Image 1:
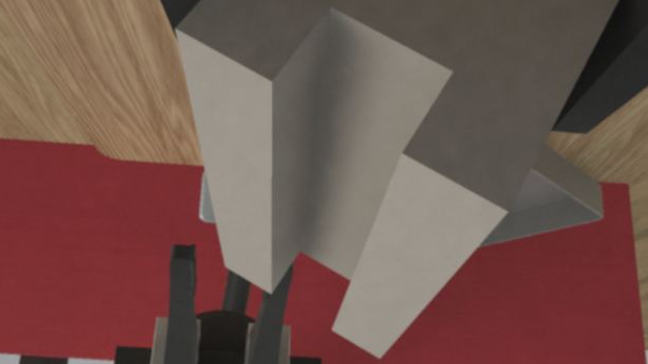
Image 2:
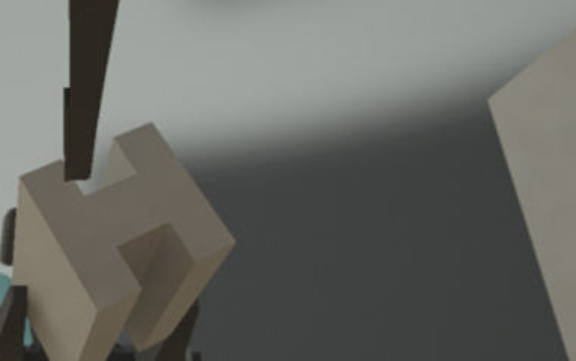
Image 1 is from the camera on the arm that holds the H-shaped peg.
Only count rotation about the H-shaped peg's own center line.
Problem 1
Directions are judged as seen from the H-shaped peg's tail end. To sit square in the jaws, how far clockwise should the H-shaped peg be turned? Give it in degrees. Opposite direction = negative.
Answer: -27.3
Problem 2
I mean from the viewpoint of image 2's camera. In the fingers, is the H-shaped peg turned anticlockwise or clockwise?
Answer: Anticlockwise
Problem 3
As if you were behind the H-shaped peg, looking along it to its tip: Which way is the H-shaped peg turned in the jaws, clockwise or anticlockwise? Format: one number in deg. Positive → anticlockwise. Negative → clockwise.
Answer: -27.3
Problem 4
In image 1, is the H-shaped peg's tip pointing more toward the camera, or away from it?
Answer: Away
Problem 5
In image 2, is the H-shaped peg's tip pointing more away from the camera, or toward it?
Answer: Toward
